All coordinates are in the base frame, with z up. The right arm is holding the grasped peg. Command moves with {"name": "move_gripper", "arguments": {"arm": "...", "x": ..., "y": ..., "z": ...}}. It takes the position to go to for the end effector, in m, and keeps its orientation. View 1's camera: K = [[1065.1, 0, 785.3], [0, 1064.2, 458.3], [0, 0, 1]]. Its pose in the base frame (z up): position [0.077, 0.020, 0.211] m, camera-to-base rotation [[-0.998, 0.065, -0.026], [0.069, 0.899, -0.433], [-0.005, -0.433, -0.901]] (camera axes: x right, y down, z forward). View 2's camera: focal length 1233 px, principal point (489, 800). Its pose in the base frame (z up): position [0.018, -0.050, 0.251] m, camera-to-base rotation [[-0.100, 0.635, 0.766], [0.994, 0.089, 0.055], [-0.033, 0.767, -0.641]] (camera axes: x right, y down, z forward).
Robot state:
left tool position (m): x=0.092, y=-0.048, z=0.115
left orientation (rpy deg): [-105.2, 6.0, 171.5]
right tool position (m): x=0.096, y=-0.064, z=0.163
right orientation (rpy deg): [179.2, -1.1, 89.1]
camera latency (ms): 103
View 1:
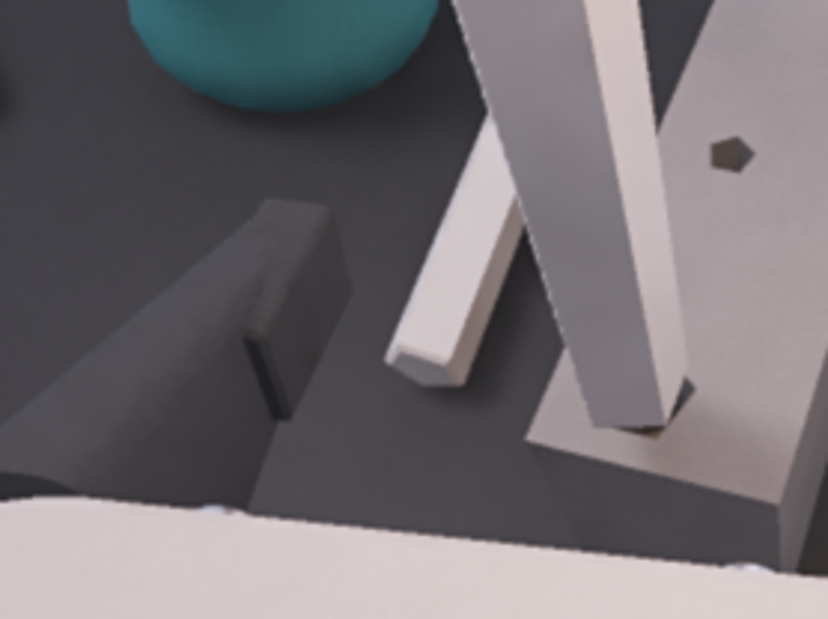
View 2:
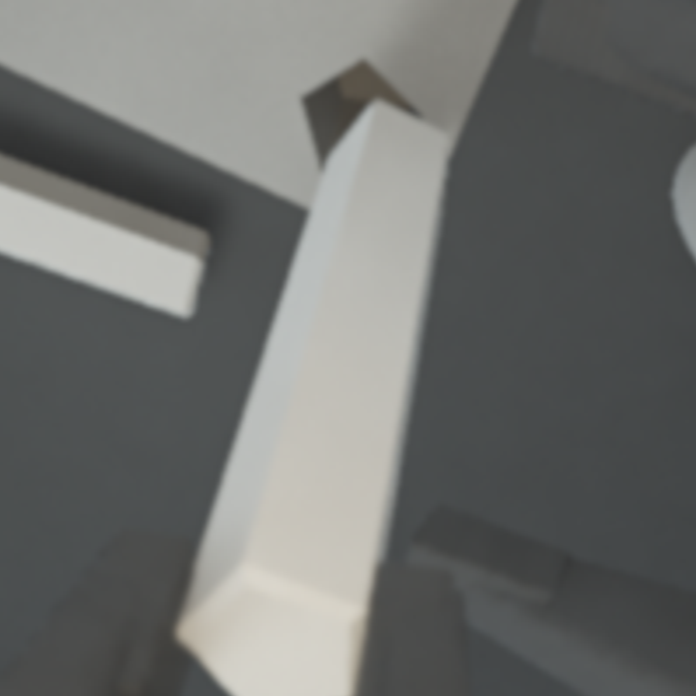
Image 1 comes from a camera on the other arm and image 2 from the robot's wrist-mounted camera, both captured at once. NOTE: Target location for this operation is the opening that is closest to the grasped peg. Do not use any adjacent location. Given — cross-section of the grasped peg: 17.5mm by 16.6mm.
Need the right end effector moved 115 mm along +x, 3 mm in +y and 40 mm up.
{"name": "move_gripper", "arguments": {"arm": "right", "x": 0.211, "y": -0.061, "z": 0.203}}
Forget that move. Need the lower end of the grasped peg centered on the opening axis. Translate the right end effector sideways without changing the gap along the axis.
{"name": "move_gripper", "arguments": {"arm": "right", "x": 0.096, "y": -0.070, "z": 0.163}}
